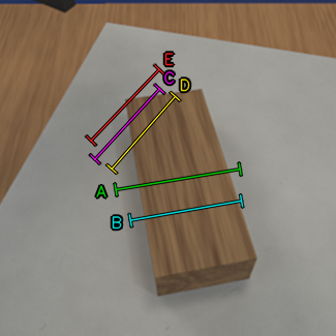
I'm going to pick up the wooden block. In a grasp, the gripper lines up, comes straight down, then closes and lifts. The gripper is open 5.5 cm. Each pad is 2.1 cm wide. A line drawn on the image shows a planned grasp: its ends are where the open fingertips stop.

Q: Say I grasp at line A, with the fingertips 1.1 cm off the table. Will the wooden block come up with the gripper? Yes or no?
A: Yes
